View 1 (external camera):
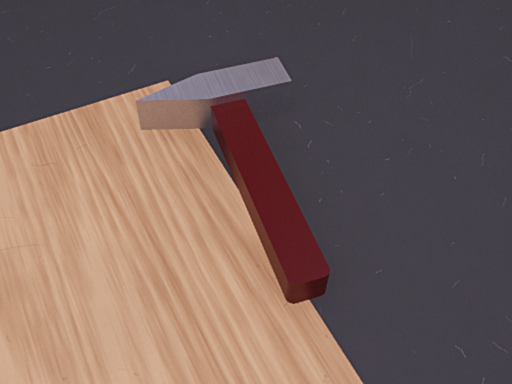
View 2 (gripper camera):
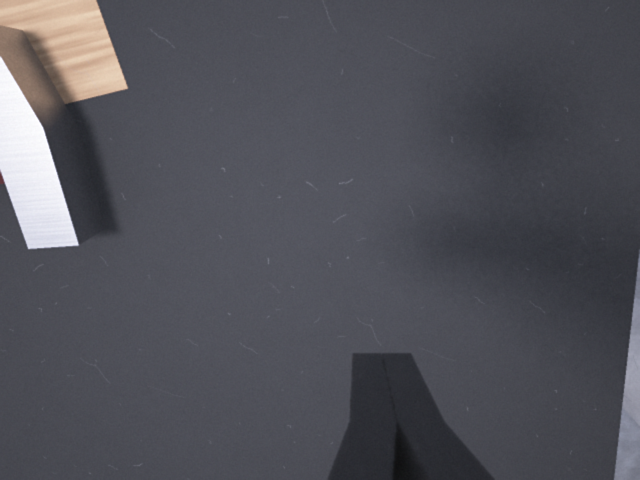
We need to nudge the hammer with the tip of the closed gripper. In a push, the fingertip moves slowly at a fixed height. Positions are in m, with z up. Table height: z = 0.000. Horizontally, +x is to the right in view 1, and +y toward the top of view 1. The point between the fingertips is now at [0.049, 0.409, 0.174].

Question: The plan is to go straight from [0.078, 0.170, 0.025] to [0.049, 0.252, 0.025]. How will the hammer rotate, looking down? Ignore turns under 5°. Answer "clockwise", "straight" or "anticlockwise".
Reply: clockwise
